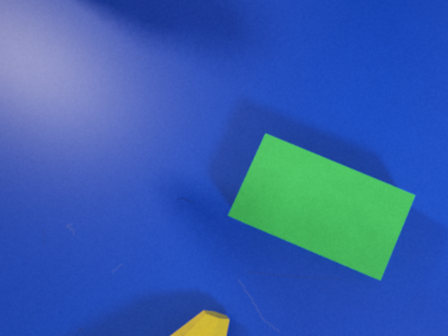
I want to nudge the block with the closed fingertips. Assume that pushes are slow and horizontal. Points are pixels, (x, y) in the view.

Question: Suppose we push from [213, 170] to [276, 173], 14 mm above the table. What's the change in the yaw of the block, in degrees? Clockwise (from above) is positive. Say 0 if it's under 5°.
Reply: 10

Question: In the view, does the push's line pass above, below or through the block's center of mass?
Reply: Above it
